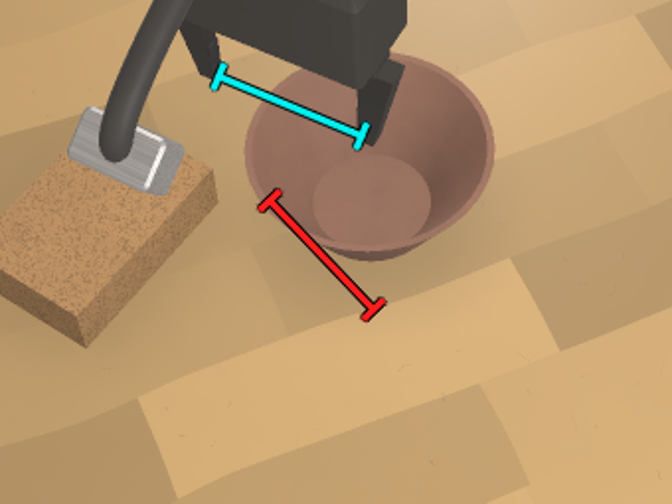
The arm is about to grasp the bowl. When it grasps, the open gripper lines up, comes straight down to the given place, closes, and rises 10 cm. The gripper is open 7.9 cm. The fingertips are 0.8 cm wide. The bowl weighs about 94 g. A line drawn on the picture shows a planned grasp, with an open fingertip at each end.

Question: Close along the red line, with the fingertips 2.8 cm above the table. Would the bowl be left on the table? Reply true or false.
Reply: true
